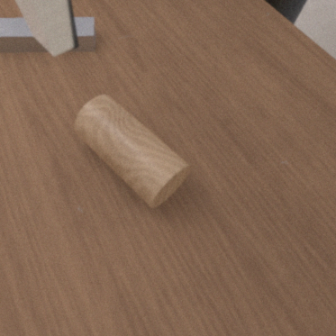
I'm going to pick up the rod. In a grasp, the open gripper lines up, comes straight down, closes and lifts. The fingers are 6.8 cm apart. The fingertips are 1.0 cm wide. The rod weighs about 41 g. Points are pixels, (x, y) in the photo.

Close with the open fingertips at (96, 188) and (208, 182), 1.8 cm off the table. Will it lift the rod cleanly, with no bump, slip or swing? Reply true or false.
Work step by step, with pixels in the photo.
Way in: clear.
The fingers overlap it by 1.6 cm from their tips.
They meet a corner or a slope.
That's too steep for friction to hold.
Answer: false
